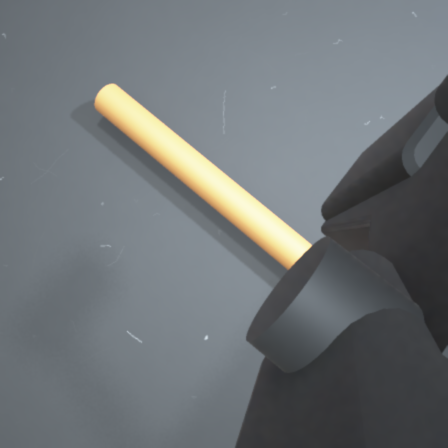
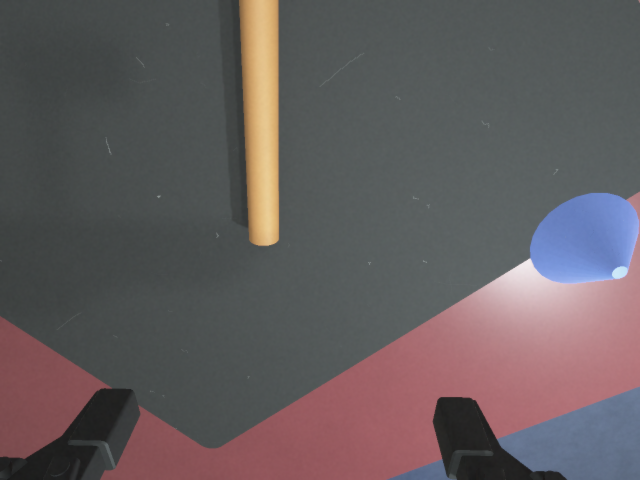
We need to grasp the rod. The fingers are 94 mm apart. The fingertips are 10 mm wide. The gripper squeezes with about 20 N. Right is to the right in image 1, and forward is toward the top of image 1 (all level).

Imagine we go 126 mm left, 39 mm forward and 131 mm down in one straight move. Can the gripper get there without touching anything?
Yes.
